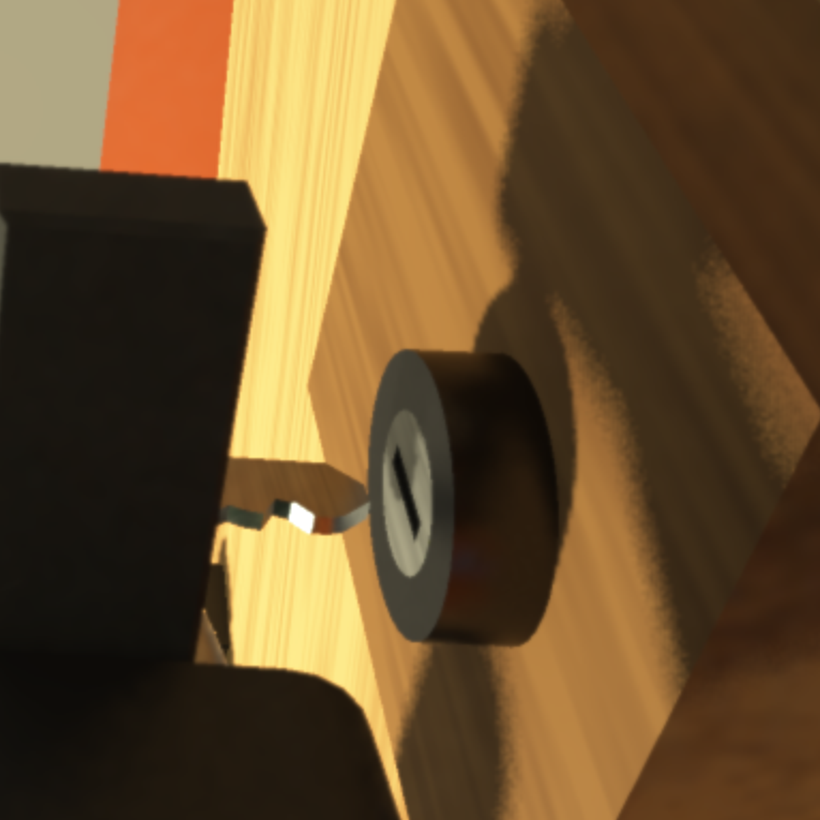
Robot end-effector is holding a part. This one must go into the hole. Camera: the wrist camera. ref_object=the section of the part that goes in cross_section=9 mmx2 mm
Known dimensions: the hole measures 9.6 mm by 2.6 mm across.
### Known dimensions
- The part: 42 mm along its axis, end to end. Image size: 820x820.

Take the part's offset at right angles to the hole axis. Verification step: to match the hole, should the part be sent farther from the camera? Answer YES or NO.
NO

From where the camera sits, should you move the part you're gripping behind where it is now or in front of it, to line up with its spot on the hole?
In front

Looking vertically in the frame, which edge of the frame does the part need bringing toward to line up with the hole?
The top edge
